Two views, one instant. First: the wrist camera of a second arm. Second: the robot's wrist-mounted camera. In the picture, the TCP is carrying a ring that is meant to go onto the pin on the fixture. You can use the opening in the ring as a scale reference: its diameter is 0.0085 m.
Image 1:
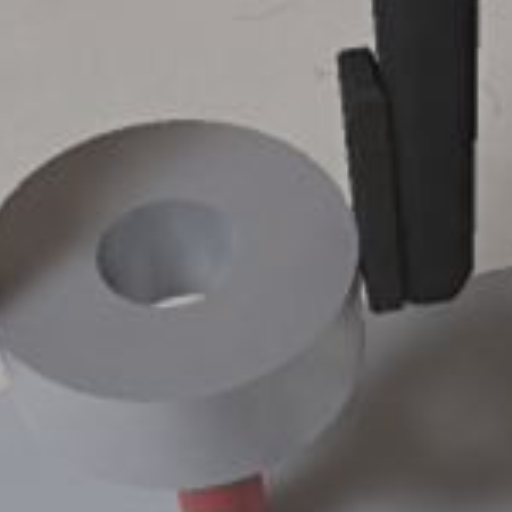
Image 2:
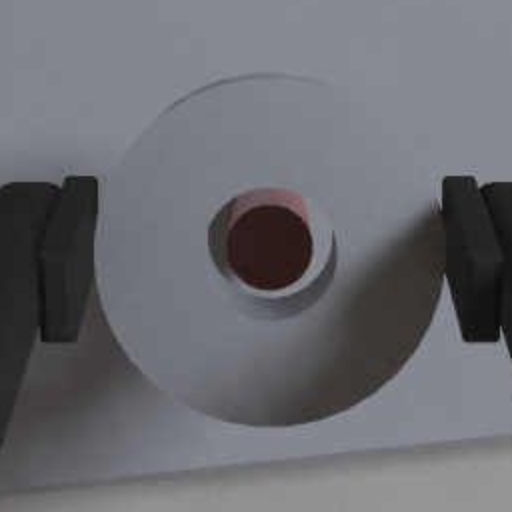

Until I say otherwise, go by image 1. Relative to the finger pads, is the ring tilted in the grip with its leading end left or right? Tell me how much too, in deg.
0°

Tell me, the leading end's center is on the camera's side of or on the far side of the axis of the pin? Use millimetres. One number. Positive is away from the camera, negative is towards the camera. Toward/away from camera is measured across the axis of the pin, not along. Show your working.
Leading end at (188, 346), pin at (200, 391)
Gap along the axis ≈ 6.9 mm
Pushed straight on, it lands at (202, 412)
Its miss has a component of 20.5 px towards the camera
Scale that way ≈ 11.94 px/mm
Offset = 20.5 / 11.94 = 1.7 mm
Answer: -1.7
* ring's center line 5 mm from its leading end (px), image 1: (178, 294)
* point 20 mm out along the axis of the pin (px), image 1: (156, 180)
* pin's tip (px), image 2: (269, 247)
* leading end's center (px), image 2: (270, 236)
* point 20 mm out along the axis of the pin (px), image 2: (269, 291)
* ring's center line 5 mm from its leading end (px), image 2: (270, 246)
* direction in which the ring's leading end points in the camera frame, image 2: [0.00, -0.10, 0.99]
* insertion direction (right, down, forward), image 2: [0.00, -0.10, 0.99]
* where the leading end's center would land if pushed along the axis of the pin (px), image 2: (270, 224)

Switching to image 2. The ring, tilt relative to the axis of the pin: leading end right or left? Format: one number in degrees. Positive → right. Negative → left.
0
